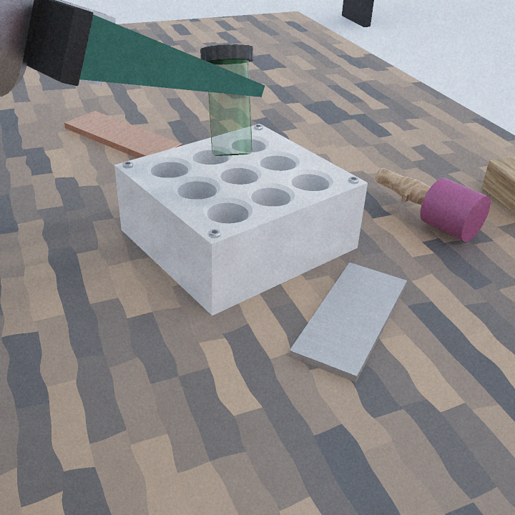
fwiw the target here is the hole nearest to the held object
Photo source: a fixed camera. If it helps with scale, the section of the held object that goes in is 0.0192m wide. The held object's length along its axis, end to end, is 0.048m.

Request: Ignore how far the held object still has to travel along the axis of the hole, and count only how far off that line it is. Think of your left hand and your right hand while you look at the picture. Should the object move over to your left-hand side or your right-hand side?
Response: It should move over to the left-hand side.

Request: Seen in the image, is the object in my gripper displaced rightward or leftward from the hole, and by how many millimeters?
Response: Rightward, 1.8 mm

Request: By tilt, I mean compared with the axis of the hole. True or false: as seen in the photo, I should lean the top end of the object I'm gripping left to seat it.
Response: False

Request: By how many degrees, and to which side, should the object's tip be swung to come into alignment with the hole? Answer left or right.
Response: 3.8 degrees, left

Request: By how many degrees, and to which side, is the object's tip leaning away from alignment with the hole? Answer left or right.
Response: 3.8 degrees, right

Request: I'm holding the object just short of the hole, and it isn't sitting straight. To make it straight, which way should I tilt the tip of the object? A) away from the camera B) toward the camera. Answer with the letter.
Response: A
